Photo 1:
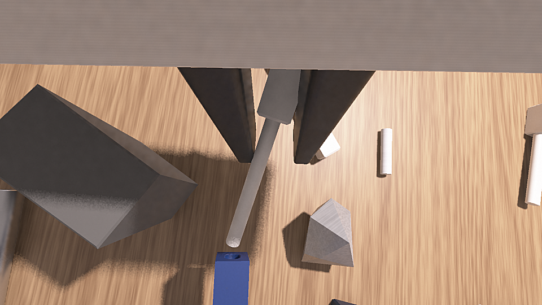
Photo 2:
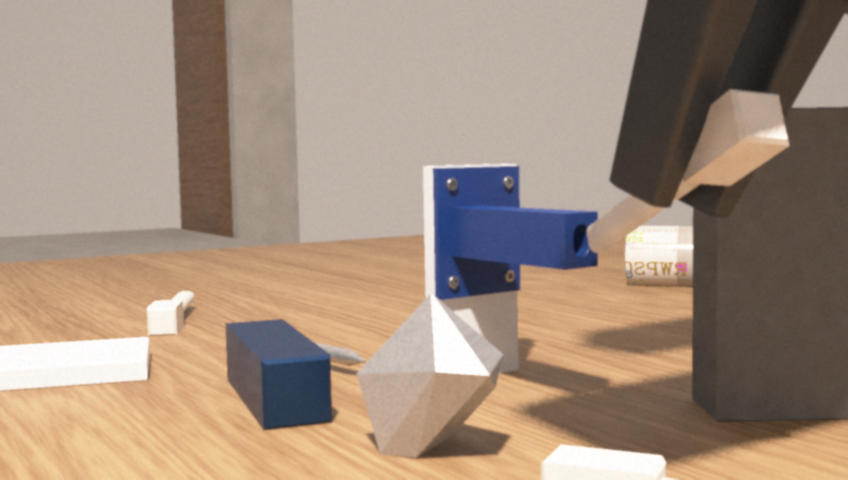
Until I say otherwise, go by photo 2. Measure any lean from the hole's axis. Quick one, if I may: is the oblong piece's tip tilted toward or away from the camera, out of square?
Away
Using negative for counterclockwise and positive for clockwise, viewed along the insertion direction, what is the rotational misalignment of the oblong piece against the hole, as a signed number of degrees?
+9°
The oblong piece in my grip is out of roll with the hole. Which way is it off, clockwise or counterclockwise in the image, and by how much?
Clockwise, by 9°.
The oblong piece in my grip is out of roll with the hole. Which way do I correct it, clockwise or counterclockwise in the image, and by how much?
Counterclockwise, by 9°.
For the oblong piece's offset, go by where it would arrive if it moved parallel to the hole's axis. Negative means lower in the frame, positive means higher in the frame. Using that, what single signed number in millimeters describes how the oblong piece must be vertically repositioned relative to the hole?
-0.7 mm
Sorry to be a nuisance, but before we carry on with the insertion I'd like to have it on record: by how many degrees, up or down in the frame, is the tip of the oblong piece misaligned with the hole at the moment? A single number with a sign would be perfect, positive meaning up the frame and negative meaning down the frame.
-22°
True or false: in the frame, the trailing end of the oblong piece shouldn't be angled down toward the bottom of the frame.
False
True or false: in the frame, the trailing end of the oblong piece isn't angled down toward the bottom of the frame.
True
